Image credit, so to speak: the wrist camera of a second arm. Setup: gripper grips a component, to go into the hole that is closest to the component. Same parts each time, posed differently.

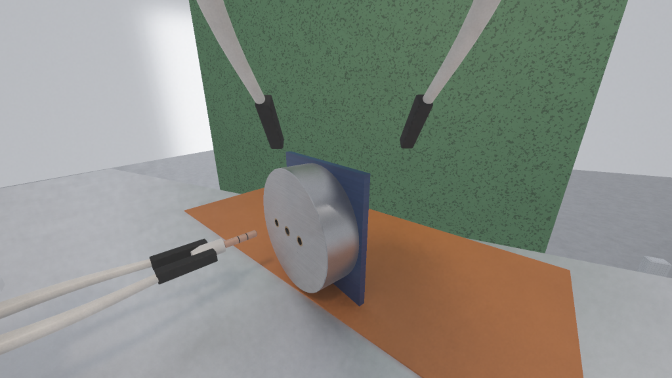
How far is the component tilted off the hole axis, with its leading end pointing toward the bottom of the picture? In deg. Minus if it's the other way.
-2.3

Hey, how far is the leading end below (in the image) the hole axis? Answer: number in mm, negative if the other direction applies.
4
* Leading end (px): (256, 233)
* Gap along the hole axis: 21 mm

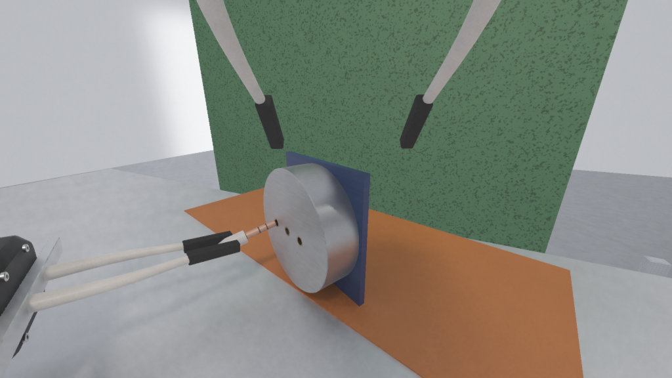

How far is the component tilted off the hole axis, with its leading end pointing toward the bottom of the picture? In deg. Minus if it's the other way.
-7.7

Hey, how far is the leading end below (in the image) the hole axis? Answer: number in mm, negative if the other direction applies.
0
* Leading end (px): (275, 222)
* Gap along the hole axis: 1 mm

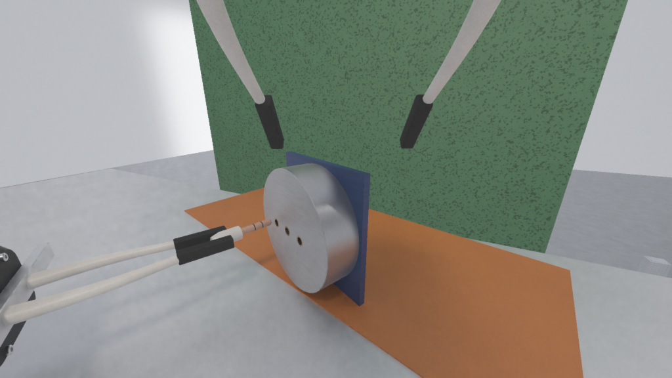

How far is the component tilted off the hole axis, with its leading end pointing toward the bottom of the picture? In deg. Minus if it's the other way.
-2.6

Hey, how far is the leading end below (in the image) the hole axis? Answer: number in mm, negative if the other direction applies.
-3
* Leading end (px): (270, 221)
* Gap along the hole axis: 6 mm

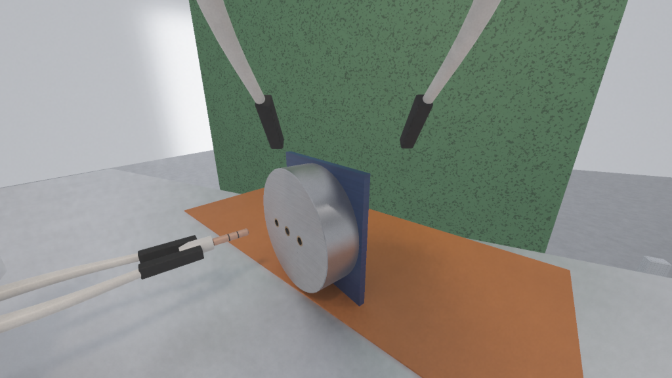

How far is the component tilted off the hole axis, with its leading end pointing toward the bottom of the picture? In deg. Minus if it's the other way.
0.0

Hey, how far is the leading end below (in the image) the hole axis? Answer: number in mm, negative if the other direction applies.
0
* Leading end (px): (248, 231)
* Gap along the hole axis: 28 mm

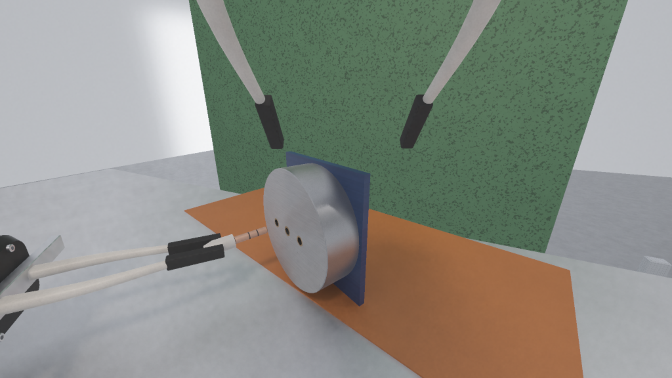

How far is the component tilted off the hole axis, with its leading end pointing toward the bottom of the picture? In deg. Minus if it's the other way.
-1.1

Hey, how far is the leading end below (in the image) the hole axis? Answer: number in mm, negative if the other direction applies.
3
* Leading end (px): (266, 229)
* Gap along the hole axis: 12 mm

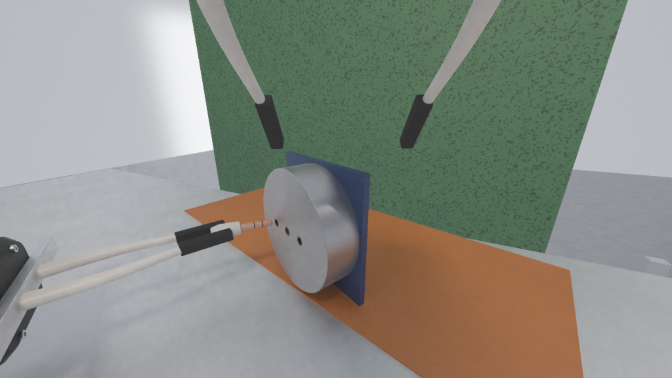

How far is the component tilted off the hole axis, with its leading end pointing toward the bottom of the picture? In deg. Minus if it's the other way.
7.4

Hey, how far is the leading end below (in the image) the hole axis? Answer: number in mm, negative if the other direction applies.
-2
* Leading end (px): (271, 222)
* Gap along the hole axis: 4 mm

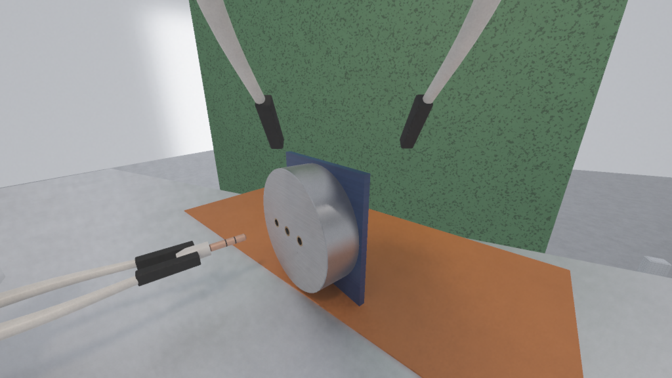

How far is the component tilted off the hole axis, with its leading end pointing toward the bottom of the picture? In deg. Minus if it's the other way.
-0.1

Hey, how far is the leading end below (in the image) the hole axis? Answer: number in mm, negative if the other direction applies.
4
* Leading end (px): (245, 236)
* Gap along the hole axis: 31 mm

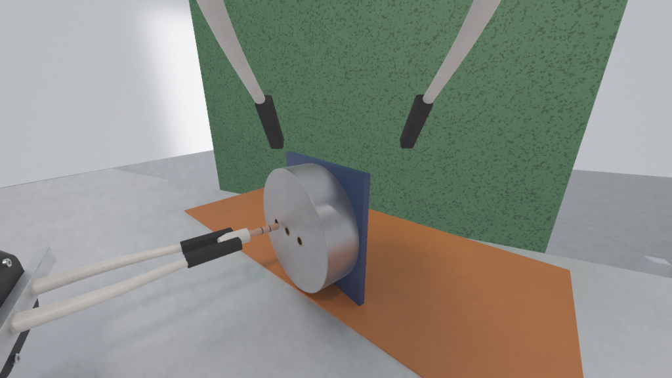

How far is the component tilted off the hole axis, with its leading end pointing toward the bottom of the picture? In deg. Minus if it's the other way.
1.5

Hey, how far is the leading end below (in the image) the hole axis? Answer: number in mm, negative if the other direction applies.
3
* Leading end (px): (278, 226)
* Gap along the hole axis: 2 mm
